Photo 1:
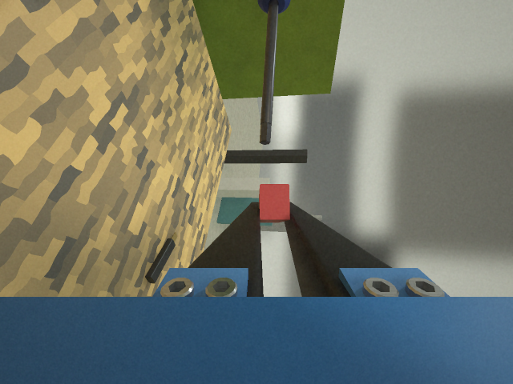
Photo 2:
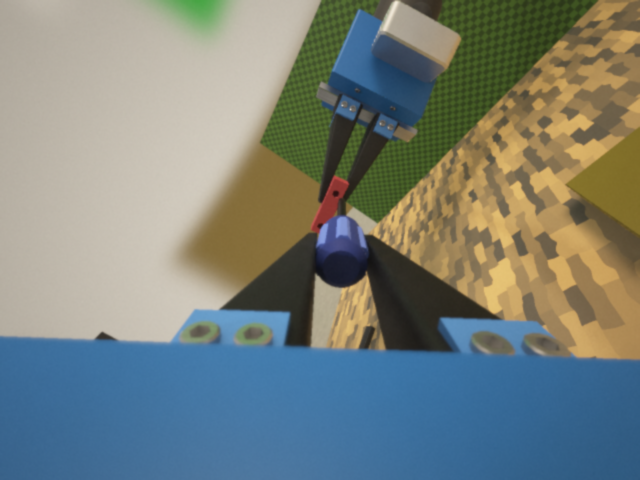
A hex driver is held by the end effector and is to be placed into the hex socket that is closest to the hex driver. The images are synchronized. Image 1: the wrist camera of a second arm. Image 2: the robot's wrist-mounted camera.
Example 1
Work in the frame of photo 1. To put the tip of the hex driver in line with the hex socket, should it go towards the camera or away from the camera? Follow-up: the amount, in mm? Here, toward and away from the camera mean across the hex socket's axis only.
away, 1.0 mm
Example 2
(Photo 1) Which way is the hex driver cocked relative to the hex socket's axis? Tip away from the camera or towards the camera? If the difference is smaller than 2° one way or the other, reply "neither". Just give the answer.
neither
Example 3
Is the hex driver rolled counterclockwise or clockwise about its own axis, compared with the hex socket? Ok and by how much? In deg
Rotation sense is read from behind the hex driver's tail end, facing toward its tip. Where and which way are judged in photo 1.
Can't tell exactly from this view: probably between 4° counterclockwise and 38° counterclockwise. A closer look or another angle would help.
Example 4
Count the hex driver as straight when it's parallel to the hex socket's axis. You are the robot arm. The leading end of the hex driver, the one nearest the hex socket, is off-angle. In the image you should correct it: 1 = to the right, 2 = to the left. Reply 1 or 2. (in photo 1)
1
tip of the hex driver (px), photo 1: (264, 143)
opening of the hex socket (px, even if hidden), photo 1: (272, 188)
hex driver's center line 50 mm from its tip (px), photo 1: (270, 56)
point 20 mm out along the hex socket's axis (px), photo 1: (271, 150)
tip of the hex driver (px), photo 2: (341, 201)
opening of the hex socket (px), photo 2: (335, 194)
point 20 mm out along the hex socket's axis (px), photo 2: (336, 199)
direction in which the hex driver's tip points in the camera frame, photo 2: [0.07, -0.32, 0.95]
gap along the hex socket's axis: 23.6 mm
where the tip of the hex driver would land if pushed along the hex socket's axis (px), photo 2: (340, 194)
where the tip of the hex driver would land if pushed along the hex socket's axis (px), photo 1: (265, 188)
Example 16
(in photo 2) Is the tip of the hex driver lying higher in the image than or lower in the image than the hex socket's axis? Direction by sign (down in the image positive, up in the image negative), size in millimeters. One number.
0.8
